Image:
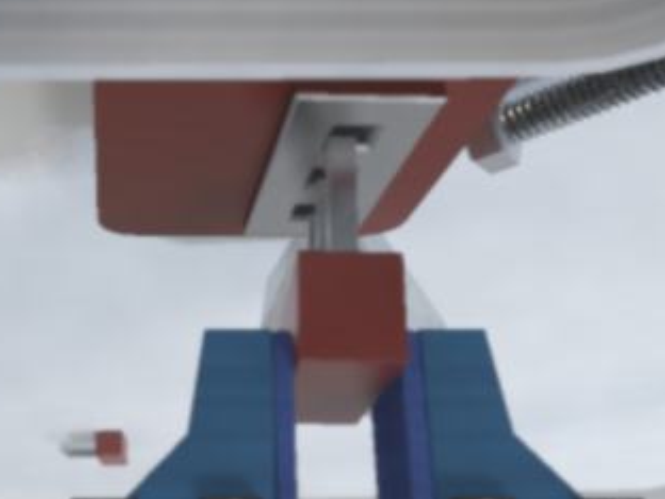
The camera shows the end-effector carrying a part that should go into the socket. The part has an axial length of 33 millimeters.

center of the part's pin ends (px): (328,184)
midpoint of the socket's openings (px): (330,179)
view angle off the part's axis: 63°
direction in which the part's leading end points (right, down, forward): [0.03, -0.94, 0.33]
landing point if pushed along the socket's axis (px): (328,181)
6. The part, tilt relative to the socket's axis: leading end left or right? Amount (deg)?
right, 4°
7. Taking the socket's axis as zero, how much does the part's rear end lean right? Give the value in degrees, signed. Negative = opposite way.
-4
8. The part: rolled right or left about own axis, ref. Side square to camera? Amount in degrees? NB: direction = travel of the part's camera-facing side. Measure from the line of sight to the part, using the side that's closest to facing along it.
right, 8°
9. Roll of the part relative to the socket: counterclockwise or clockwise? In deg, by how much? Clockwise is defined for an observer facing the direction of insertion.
counterclockwise, 6°
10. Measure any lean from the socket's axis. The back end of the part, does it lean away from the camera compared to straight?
No
